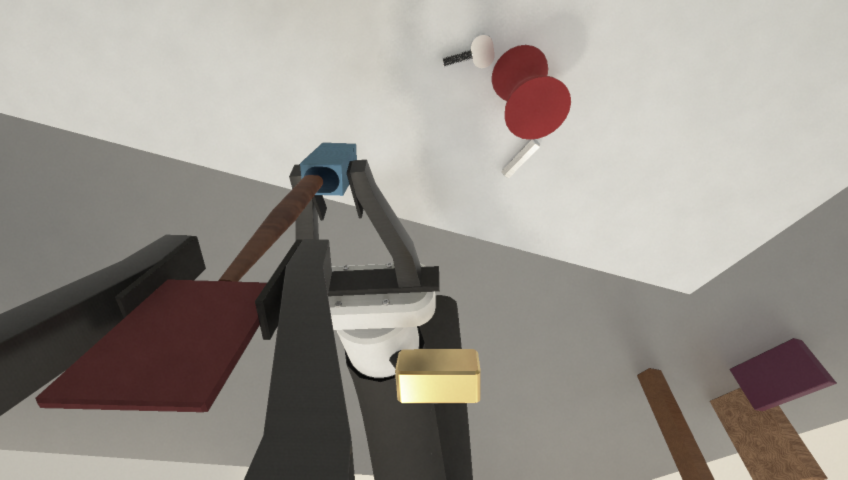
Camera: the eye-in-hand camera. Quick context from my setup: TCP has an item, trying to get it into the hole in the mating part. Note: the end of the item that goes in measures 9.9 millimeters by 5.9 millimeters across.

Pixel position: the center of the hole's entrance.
(321, 180)
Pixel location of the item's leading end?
(315, 178)
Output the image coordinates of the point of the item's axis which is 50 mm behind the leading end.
(280, 218)
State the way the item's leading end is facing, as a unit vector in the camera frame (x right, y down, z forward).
[0.01, -0.46, 0.89]
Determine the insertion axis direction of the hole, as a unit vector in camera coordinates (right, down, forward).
[0.00, -0.46, 0.89]
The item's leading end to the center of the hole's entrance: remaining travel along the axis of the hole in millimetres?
1.6 mm
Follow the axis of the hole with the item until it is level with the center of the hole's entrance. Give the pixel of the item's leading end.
(315, 177)
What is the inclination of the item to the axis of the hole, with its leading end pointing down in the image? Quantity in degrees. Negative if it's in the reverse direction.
0.0
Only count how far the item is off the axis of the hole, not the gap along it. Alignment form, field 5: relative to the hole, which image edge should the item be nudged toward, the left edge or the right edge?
Right edge
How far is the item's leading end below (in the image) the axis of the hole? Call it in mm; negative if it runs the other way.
-1.1
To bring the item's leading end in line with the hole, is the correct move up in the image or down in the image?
down
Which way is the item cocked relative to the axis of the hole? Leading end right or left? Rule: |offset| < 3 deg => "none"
none
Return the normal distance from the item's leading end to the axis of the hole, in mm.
3.1 mm
